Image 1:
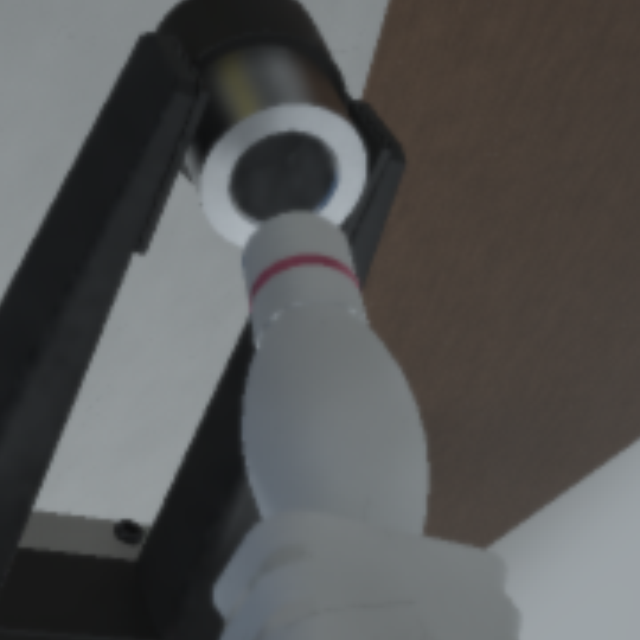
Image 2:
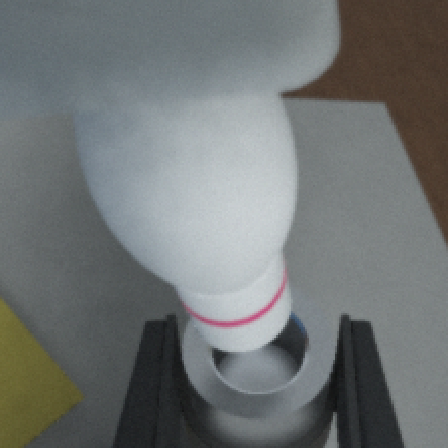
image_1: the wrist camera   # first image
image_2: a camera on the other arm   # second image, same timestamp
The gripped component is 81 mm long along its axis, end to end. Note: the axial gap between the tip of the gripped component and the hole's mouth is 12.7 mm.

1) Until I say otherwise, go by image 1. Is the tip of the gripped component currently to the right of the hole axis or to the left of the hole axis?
left

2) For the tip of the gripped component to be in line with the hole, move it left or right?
right

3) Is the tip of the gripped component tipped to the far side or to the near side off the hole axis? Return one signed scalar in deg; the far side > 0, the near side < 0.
+2

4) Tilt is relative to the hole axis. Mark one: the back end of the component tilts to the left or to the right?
left

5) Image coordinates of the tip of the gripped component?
(295, 254)

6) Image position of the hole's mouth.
(284, 181)

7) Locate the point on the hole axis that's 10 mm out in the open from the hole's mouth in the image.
(308, 235)

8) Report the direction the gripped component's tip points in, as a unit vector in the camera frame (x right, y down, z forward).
[-0.17, -0.76, 0.63]

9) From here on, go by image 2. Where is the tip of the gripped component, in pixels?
(240, 305)

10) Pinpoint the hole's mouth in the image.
(258, 345)

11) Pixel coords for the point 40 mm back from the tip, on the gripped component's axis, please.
(159, 67)

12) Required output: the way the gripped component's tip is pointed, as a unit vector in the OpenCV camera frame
[0.12, 0.48, 0.87]

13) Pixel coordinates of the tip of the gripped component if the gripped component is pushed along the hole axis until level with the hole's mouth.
(242, 353)

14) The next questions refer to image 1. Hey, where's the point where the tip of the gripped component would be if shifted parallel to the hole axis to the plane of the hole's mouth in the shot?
(265, 184)
